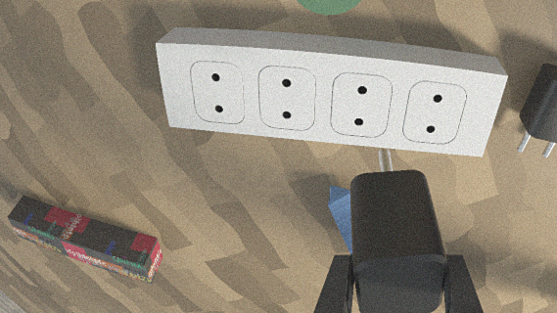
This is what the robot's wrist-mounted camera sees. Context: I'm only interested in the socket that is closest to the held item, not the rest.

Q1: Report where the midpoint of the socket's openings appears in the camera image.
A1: [360, 106]

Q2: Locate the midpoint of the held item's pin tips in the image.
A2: [384, 171]

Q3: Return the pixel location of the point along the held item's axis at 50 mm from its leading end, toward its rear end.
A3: [399, 278]

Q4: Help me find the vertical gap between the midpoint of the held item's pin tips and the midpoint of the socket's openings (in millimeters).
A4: 55.2 mm

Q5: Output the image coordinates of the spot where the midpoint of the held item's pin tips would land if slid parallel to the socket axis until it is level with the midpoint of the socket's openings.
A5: [383, 101]

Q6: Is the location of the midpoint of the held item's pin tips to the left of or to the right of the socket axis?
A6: right

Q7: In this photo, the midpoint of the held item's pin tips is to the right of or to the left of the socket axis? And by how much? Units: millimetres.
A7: right, 11.6 mm

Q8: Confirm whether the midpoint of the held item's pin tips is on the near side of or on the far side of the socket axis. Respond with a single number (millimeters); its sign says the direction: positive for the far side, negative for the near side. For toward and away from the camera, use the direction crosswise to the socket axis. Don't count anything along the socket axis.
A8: -3.4

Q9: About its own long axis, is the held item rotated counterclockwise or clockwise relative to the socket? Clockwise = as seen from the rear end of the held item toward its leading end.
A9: counterclockwise

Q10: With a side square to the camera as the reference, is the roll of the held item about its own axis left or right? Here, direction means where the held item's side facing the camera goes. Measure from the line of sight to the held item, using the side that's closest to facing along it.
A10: right

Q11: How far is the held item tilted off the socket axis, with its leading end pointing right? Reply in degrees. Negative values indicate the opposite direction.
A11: -4

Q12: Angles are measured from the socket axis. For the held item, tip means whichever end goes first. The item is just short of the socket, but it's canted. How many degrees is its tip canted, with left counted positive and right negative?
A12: +4°

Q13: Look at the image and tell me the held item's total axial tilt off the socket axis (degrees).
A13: 4°
